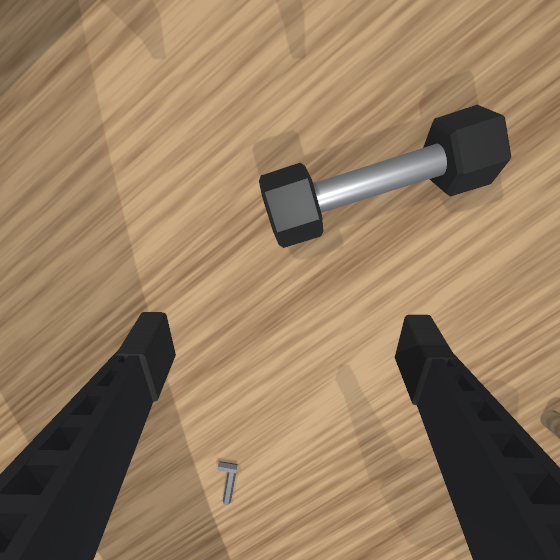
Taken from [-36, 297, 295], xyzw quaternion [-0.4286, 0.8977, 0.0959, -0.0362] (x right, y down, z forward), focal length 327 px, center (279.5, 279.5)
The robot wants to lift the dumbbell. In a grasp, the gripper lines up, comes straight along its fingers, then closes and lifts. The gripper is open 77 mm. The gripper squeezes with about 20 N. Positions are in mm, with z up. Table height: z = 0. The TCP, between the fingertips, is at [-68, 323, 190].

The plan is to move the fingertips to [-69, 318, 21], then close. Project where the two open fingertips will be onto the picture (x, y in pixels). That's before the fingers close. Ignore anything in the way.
[245, 258] and [337, 259]

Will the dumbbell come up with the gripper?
No

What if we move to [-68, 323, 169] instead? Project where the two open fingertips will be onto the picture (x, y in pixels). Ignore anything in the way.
[189, 315] and [380, 317]

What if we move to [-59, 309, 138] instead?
[216, 265] and [375, 266]

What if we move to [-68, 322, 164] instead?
[194, 310] and [378, 312]

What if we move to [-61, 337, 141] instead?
[176, 304] and [333, 305]
